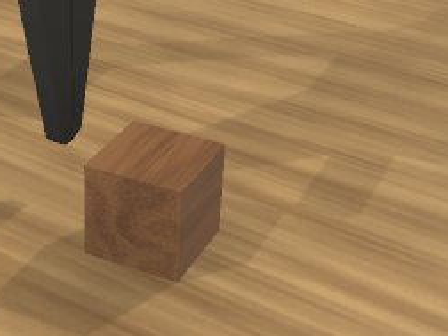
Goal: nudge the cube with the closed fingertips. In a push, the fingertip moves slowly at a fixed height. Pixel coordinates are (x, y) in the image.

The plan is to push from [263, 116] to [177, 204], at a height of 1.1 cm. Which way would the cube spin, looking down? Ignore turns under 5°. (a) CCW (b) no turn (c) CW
c
